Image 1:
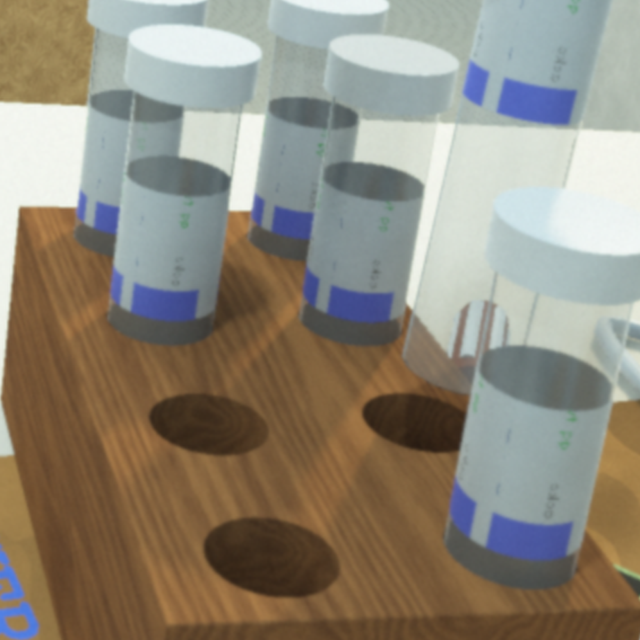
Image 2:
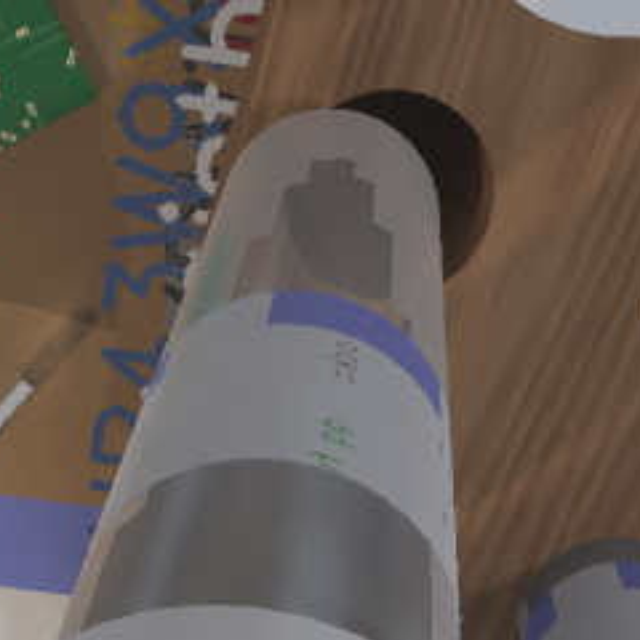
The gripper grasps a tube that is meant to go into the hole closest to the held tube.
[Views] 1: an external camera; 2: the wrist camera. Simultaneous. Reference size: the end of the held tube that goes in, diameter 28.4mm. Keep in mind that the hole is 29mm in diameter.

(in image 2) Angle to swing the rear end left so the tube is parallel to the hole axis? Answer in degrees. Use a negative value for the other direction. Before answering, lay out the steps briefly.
Tip at x=329, y=218
50 mm back along its center line: x=307, y=360
If it were straight, that would be at x=337, y=359
The difference has a component of 29.6 px left
At about 9.71 px/mm, that's 29.6 / 9.71 = 3.0 mm
Its rear end leans asin(3.0 / 50) = 3° that way, so its tip points right
=> -3
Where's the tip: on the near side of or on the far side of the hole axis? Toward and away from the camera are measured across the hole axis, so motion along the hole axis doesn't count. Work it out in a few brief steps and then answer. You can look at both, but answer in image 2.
Image 2: tip at x=329, y=218, hole at x=388, y=198
Image 1: tip at x=458, y=371, hole at x=420, y=421
Let g be the gap along the axis, d the offset away from image 2's camera, and s the offset to the right in image 2
s ≈ -8.2 mm
In image 2 it looks 1.0 mm out along the axis: 0.27 g + 0.96 d + 0.06 s = 1.0
In image 1 it looks 13.8 mm out along the axis: 0.89 g + 0.3 d - 0.35 s = 13.8
Solving: g = 13.0 mm, d = -2.1 mm
=> near side
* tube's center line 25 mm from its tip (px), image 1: x=480, y=278
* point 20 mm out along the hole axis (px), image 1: x=433, y=349
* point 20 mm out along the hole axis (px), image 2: x=396, y=242
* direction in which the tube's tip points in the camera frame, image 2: [0.09, -0.52, 0.85]
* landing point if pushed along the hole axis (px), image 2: x=328, y=190
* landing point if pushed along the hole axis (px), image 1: x=449, y=419
